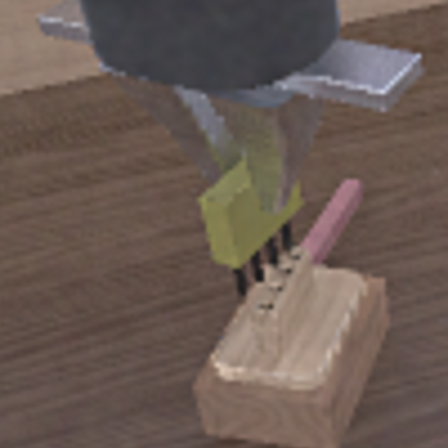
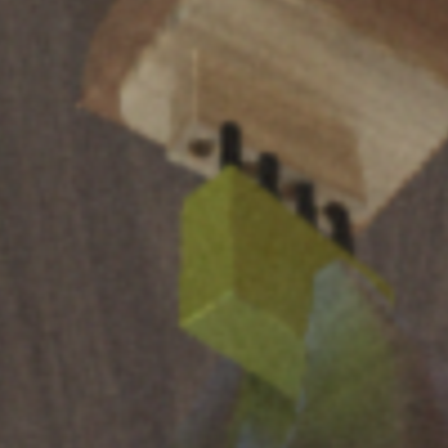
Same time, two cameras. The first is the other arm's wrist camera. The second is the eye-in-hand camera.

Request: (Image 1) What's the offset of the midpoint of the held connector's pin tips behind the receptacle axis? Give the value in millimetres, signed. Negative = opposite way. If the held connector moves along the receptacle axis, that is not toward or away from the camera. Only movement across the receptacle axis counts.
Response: 2.1

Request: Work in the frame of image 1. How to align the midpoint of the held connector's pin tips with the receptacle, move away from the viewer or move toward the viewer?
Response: Toward

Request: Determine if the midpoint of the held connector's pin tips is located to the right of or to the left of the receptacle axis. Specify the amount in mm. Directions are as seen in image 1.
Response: 3.6 mm left

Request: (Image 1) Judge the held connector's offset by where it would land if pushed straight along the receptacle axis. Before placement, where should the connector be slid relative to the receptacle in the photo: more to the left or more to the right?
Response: It should be slid more to the right.

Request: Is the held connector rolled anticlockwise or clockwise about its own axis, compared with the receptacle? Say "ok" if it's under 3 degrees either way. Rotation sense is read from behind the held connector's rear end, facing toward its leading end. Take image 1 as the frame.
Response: Clockwise

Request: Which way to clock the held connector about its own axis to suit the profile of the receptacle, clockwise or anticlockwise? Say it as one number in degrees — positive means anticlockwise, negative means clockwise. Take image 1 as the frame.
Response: 14
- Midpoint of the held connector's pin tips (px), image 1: (267, 272)
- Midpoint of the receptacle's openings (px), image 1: (280, 279)
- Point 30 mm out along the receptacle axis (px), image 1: (265, 199)
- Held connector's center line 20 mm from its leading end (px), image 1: (256, 219)
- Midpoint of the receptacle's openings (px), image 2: (270, 182)
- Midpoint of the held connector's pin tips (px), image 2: (286, 173)
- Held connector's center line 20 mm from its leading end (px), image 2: (293, 269)
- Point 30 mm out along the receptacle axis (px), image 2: (278, 330)
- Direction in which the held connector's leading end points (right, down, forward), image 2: [-0.06, -0.56, 0.83]
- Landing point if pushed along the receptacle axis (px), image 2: (285, 165)
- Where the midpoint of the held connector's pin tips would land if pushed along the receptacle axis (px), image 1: (268, 277)

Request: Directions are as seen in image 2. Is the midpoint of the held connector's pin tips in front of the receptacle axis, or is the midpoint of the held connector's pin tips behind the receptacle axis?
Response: In front

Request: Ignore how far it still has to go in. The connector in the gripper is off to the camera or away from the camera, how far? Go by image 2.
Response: To the camera, 3.2 mm.

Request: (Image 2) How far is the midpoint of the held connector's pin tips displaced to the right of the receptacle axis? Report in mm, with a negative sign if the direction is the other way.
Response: 2.6

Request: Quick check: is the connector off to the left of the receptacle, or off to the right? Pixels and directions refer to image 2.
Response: It's off to the right.
